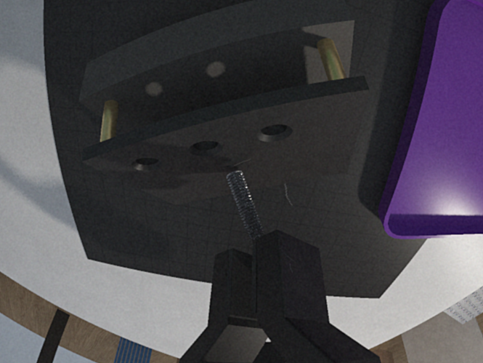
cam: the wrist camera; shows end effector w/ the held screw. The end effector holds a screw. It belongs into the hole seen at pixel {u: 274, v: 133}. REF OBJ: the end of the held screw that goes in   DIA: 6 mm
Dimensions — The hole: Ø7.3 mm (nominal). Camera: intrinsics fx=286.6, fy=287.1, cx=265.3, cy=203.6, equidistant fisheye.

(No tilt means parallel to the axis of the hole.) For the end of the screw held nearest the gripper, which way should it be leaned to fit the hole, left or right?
left

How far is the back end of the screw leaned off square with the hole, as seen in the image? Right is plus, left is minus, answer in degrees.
12°

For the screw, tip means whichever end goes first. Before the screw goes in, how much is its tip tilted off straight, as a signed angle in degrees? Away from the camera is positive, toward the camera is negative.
-5°

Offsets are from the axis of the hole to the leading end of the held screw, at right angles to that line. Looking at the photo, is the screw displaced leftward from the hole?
Yes

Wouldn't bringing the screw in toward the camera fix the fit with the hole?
Yes

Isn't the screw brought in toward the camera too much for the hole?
No

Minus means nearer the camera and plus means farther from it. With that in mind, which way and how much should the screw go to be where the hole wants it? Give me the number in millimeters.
-22.3 mm
